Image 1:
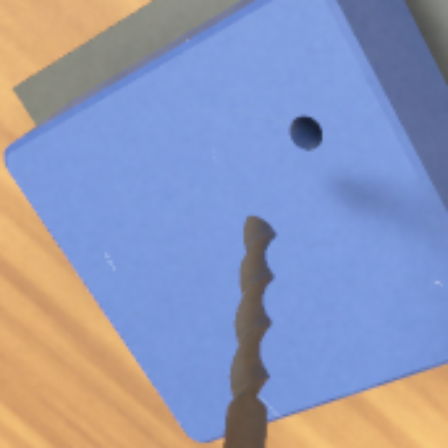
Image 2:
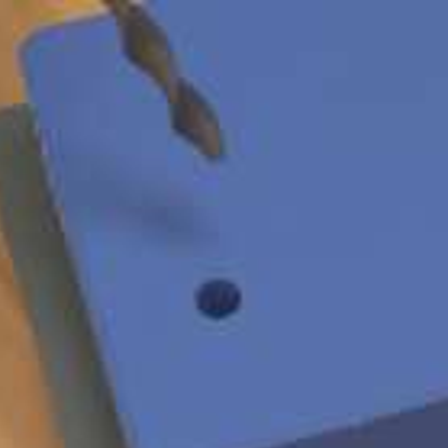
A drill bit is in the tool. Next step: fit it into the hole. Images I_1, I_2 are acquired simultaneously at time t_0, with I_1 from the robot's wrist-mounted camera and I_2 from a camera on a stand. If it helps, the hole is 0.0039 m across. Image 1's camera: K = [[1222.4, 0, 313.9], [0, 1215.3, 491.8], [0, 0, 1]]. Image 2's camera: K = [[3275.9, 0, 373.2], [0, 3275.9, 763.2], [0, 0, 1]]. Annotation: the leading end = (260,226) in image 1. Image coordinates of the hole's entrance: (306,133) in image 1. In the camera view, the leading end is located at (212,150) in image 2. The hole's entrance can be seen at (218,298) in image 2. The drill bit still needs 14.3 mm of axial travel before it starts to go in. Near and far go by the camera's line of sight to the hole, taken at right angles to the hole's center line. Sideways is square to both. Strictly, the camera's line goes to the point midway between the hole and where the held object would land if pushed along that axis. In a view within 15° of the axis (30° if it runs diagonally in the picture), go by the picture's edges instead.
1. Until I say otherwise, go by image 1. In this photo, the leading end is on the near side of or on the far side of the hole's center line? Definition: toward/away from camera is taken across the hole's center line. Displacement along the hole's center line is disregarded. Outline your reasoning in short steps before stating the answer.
Image 1: leading end at (260,226), hole at (306,133)
Image 2: leading end at (212,150), hole at (218,298)
Let g be the gap along the axis, d the offset away from image 1's camera, and s the offset to the right in image 1
s ≈ 3.1 mm
In image 1 it looks 9.8 mm out along the axis: 0.5 g + 0.87 d - 0.02 s = 9.8
In image 2 it looks 1.6 mm across the axis (right is positive): 0.9 d - 0.43 s = 1.6
Solving: g = 14.1 mm, d = 3.3 mm
Answer: Far side
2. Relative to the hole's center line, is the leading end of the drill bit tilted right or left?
Left
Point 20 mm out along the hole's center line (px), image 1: (233,209)
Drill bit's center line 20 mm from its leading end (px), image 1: (253,329)
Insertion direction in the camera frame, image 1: [0.35, -0.59, 0.73]
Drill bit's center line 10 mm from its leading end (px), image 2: (158,66)
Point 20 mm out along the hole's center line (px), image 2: (193,153)
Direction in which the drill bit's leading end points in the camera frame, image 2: [0.38, 0.49, 0.79]
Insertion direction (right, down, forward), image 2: [0.05, 0.42, 0.90]
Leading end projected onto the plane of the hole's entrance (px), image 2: (229,254)
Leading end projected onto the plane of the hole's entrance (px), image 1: (309,171)
